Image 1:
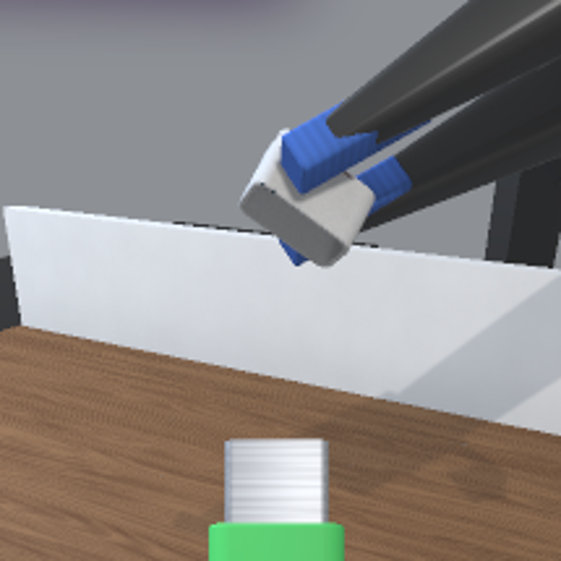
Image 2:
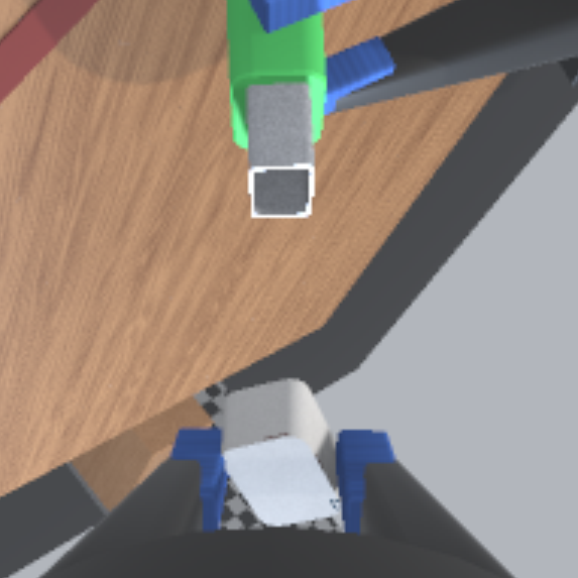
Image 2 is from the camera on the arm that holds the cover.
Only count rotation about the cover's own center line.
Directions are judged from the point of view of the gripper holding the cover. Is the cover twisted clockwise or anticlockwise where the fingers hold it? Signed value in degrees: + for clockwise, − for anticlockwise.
-20.7
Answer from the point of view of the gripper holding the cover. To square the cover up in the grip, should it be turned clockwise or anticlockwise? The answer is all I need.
Clockwise
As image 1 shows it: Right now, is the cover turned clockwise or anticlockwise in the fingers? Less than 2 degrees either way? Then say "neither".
Clockwise
